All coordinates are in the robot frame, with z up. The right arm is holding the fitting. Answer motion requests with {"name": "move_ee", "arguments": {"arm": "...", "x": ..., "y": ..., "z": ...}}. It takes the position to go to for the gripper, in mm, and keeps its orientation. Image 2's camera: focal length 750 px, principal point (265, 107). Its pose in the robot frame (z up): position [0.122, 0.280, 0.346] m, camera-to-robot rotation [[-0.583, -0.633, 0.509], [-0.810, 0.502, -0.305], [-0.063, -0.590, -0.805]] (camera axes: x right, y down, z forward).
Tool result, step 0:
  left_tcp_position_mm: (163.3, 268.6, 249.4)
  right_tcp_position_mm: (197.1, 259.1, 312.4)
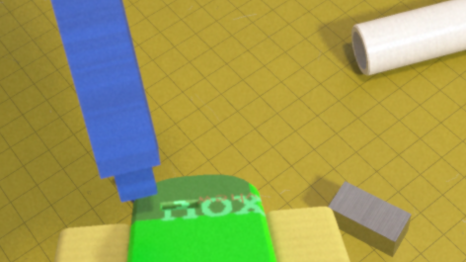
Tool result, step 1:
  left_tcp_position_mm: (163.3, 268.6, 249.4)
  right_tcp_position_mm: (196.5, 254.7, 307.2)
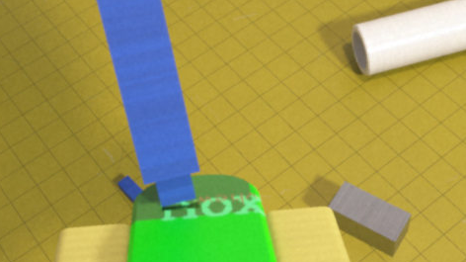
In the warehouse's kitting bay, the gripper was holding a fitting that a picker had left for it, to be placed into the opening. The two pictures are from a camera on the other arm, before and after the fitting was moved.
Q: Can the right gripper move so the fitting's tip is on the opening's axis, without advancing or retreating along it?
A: {"name": "move_ee", "arguments": {"arm": "right", "x": 196.5, "y": 254.6, "z": 307.2}}
